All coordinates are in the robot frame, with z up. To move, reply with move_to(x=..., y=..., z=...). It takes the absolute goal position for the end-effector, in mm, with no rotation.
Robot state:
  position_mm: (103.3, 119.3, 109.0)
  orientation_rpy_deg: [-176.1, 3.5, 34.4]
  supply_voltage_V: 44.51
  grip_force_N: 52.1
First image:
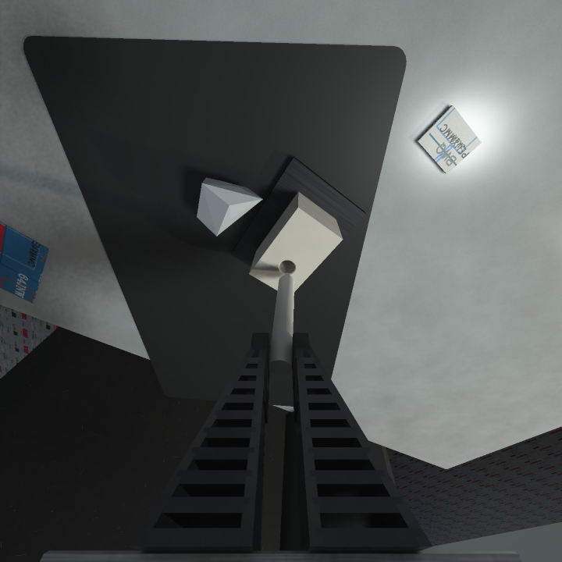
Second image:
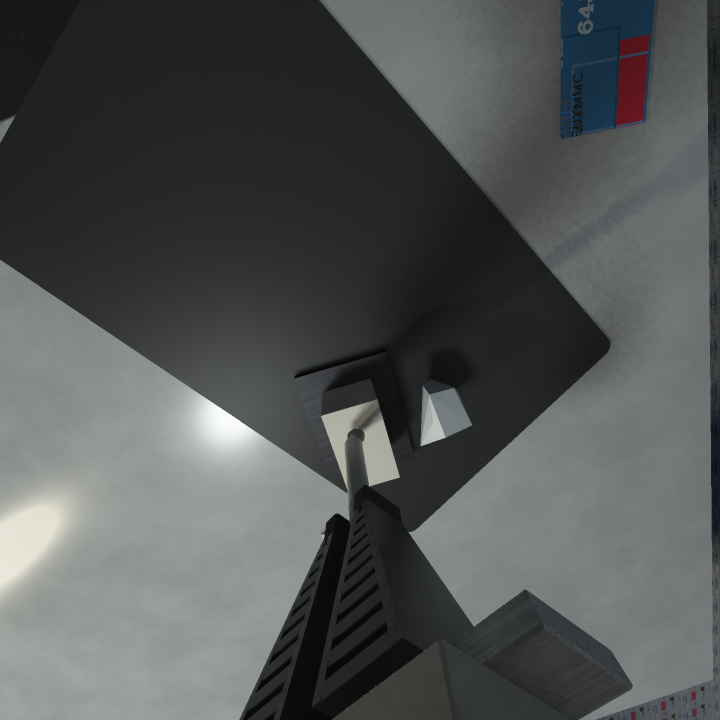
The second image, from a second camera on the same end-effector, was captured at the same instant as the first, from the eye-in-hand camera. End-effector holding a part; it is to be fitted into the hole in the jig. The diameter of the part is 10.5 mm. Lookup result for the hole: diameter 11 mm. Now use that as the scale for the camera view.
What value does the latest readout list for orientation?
[-176.1, 3.5, 34.4]
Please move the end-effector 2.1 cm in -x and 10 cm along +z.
move_to(x=82.3, y=119.3, z=209.0)
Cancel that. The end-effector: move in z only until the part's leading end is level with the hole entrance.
move_to(x=103.3, y=119.3, z=106.0)
